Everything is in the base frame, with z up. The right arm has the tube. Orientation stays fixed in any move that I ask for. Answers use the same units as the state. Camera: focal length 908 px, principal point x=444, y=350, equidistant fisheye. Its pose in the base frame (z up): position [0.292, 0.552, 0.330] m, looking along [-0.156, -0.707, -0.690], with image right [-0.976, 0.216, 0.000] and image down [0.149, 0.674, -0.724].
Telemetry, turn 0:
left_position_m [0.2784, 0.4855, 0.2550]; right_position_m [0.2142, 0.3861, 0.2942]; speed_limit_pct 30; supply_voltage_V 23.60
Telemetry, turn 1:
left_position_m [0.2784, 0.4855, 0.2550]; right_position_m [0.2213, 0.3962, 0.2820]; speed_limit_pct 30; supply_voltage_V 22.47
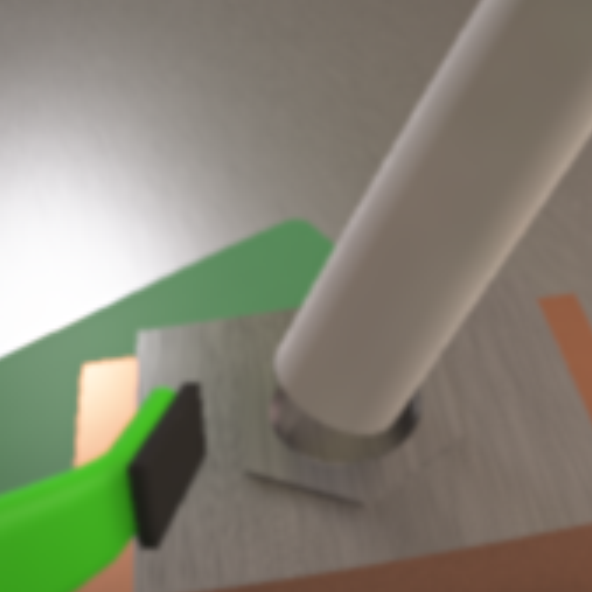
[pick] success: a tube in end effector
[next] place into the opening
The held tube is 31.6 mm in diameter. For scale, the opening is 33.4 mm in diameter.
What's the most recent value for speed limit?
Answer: 30%
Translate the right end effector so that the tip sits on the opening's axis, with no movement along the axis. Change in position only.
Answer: [-0.0016, -0.0022, 0.0000]
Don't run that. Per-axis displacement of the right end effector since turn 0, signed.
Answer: [0.0071, 0.0101, -0.0122]
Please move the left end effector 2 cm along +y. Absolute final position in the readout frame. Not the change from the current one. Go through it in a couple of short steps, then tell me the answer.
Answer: Now at [0.2784, 0.4855, 0.2550]
Move by [0.0000, 0.0200, 0.0000]
x: 0.2784 + 0.0000 = 0.2784
y: 0.4855 + 0.0200 = 0.5055
z: 0.2550 + 0.0000 = 0.2550
Answer: [0.2784, 0.5055, 0.2550]
